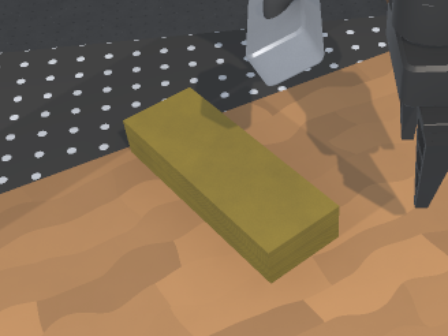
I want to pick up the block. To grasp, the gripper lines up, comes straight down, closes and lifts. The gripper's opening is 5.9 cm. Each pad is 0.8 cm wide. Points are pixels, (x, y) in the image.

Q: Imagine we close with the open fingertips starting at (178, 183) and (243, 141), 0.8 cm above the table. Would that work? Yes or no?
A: No
